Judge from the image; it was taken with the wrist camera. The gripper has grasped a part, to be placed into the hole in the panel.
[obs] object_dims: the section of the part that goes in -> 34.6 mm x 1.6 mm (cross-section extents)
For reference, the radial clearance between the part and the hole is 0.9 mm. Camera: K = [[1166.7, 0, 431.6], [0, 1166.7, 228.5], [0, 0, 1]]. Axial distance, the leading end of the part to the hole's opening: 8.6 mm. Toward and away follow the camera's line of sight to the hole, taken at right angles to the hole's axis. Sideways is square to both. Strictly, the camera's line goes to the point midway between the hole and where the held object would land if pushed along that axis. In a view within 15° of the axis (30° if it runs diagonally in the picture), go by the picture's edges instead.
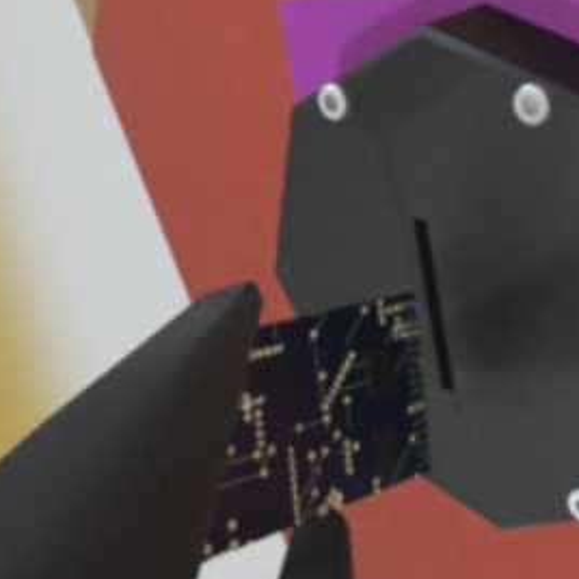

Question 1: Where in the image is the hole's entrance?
(434, 306)
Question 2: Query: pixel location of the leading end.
(420, 381)
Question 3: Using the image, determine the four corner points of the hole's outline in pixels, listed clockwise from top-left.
(412, 218), (426, 219), (455, 391), (441, 389)
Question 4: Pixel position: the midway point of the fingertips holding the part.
(279, 415)
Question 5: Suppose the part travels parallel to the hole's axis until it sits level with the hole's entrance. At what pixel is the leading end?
(446, 362)
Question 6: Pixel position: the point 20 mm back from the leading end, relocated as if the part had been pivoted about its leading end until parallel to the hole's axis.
(352, 430)
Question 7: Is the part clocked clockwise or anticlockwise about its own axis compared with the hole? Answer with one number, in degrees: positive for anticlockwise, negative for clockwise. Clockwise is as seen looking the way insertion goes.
6.5
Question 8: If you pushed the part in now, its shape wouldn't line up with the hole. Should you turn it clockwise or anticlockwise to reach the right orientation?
Turn it clockwise.
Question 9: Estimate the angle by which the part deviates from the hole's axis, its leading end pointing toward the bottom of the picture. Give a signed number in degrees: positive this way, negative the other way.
12.5
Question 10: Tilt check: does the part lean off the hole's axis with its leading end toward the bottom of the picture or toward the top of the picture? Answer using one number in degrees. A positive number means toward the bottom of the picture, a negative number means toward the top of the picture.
12.5
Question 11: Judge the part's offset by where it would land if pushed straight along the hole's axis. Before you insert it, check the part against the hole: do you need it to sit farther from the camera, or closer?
Closer
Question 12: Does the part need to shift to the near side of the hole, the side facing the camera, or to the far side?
near
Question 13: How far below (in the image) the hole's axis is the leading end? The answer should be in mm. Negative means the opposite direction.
10.3
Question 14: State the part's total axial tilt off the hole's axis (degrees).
14.0
